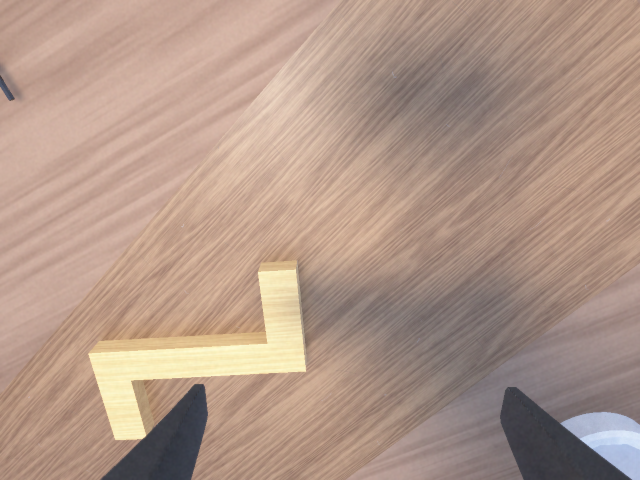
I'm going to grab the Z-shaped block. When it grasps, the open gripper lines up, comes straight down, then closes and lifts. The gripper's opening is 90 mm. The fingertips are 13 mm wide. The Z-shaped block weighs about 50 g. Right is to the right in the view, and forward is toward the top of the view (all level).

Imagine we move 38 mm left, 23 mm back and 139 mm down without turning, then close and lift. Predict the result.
It's held firmly, and lifts cleanly.

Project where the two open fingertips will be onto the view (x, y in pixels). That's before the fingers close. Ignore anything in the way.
(208, 274) and (349, 275)

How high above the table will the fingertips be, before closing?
6 mm
